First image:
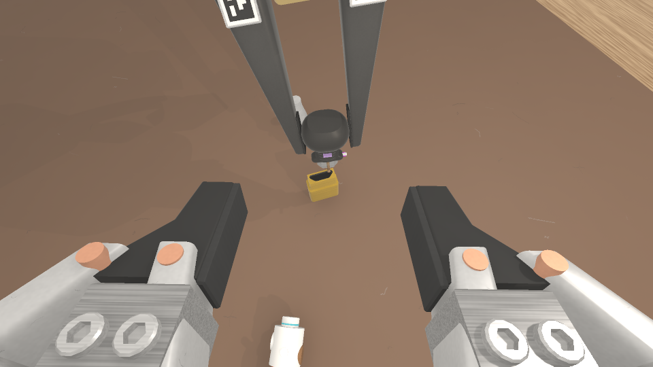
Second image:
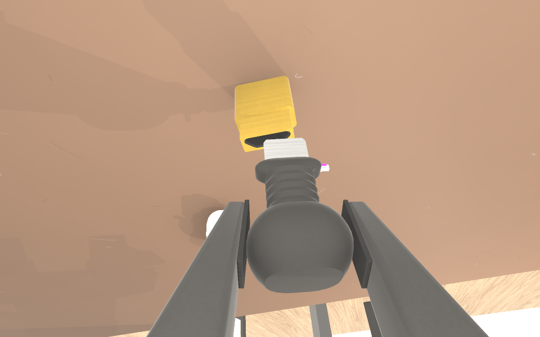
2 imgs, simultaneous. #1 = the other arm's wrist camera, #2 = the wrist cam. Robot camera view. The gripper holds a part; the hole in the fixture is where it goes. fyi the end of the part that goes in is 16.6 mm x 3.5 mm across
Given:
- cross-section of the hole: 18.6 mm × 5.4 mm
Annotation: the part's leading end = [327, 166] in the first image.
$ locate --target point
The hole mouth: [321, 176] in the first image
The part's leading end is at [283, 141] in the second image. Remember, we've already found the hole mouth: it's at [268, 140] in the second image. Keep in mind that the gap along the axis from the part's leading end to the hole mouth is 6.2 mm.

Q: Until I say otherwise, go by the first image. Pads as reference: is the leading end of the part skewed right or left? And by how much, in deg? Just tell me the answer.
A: 4° left

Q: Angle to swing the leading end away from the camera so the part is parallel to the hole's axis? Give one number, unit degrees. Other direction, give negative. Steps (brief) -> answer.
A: Leading end at [327, 166]
50 mm back along its center line: [324, 126]
If it were straight, that would be at [325, 128]
The difference has a component of 1.4 px away from the camera
At about 1.25 px/mm, that's 1.4 / 1.25 = 1.1 mm
Its tail end leans asin(1.1 / 50) = 1° that way, so its leading end points towards the camera
Final answer: 1

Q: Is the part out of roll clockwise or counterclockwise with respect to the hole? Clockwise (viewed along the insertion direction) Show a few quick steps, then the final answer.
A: Across its leading end, its midline runs from [319, 167] to [336, 165]
Matched to the hole, that would run from [319, 168] to [336, 163]
So it's rolled about 10° clockwise
Final answer: clockwise

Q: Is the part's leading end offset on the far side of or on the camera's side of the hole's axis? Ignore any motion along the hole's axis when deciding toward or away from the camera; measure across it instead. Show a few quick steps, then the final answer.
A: The first image: leading end at [327, 166], hole at [321, 176]
The second image: leading end at [283, 141], hole at [268, 140]
Let g be the gap along the axis, d the offset away from the first image's camera, and s the offset to the right in the first image
s ≈ 6.0 mm
In the first image it looks 7.5 mm out along the axis: 0.46 g + 0.89 d - 0.03 s = 7.5
In the second image it looks 1.0 mm out along the axis: 0.72 g - 0.7 d + 0.05 s = 1.0
Solving: g = 6.2 mm, d = 5.4 mm
Final answer: far side
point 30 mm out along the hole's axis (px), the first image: [319, 157]
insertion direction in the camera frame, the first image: [0.04, 0.43, 0.90]
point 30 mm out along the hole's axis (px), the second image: [273, 199]
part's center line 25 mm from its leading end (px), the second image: [291, 192]
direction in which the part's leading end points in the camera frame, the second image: [-0.07, -0.76, 0.65]
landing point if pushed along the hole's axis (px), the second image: [282, 130]
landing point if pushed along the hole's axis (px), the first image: [328, 169]

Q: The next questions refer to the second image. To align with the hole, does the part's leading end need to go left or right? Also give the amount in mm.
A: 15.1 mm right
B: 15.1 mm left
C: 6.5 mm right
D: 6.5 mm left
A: D

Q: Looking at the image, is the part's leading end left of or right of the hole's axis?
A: right
